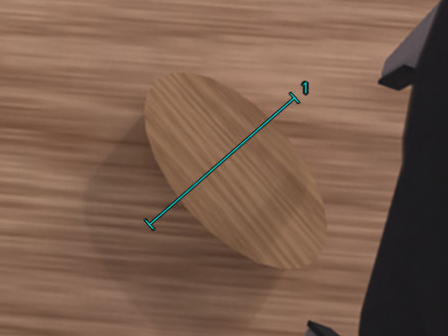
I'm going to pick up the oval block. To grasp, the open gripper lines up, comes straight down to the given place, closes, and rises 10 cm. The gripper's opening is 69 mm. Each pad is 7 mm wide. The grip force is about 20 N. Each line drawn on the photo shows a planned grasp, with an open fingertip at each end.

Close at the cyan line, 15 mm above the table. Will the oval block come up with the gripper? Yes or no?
Yes
